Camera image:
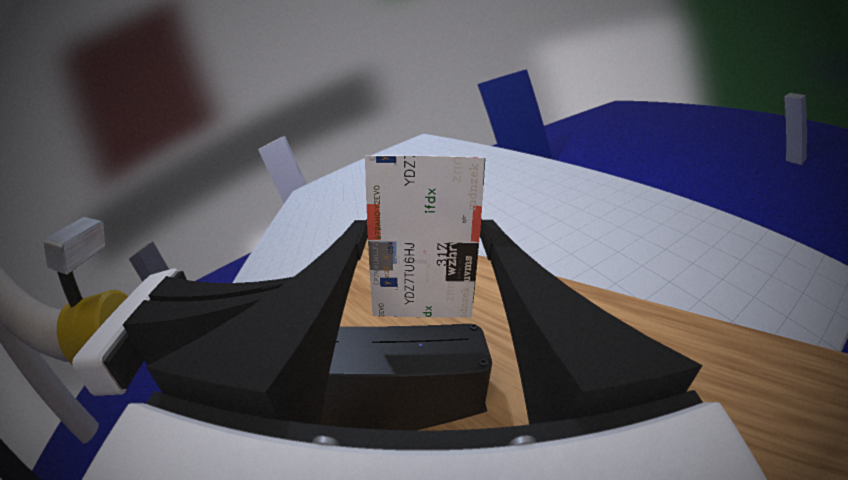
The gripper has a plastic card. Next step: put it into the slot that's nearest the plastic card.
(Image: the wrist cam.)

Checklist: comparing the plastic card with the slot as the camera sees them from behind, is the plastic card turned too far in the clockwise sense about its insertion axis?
Yes

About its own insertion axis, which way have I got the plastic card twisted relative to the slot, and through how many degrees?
Clockwise, through 2.7 degrees.

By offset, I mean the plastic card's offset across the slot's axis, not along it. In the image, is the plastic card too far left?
No

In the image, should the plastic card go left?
Yes

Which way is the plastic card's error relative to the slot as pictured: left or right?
Right

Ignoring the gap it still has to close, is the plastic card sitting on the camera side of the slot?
No

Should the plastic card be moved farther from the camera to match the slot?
No
